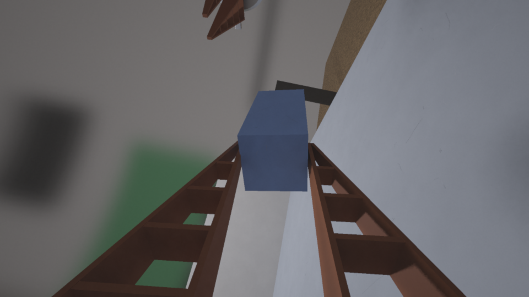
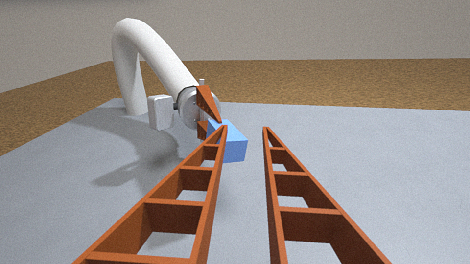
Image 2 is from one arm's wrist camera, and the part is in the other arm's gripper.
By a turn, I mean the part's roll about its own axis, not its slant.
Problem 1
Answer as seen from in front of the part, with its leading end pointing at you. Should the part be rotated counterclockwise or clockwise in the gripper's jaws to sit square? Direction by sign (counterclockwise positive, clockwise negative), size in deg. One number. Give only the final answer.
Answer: 5

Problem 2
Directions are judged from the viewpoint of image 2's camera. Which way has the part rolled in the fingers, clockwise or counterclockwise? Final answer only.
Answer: Clockwise

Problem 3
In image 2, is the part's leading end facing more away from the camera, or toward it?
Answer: Toward

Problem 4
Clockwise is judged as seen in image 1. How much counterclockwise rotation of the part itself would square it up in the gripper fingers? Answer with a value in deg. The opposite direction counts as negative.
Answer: -5

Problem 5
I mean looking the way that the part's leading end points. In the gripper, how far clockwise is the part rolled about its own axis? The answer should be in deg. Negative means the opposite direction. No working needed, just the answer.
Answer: -5
